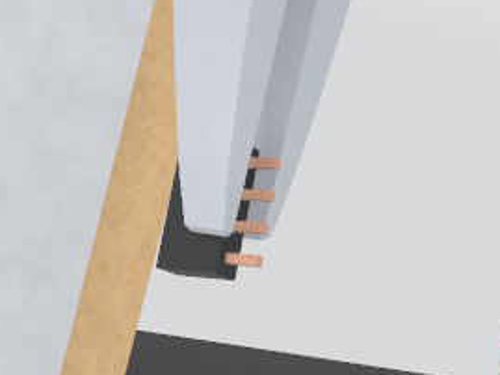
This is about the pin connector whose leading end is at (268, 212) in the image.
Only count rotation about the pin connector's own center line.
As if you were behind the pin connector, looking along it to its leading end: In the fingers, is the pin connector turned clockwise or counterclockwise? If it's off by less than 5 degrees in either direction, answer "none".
counterclockwise

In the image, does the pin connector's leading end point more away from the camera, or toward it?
toward
